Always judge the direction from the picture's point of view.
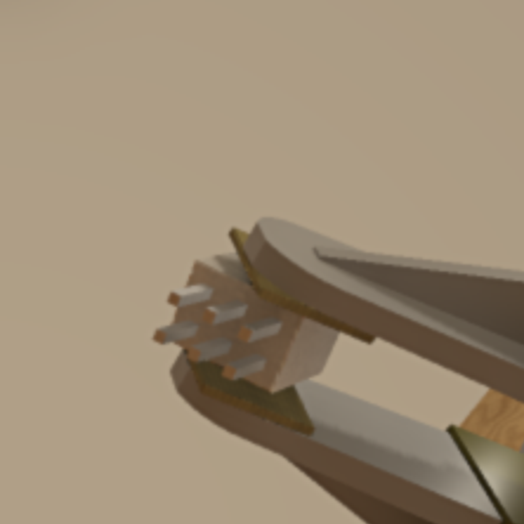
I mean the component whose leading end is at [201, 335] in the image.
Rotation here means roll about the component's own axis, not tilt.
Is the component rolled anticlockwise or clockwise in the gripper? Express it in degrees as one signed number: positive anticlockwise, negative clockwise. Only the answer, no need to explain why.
+9.0
